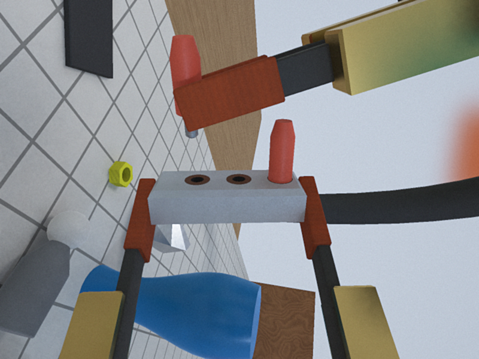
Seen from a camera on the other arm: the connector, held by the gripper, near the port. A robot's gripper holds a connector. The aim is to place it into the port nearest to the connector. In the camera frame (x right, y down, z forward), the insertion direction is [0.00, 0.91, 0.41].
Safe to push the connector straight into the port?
Not yet. Swing the connector's back end 11° away from the camera, pivoting on its tip. Move the connector 1 mm right and 5 mm away from the camera. Then push it straight in.

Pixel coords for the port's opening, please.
[197, 179]

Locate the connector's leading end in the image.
[192, 136]

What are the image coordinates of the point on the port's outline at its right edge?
[203, 179]

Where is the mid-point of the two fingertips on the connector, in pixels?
[185, 105]

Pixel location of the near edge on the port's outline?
[197, 182]

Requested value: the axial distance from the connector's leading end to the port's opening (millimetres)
23 mm

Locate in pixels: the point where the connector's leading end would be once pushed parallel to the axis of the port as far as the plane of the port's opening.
[195, 184]
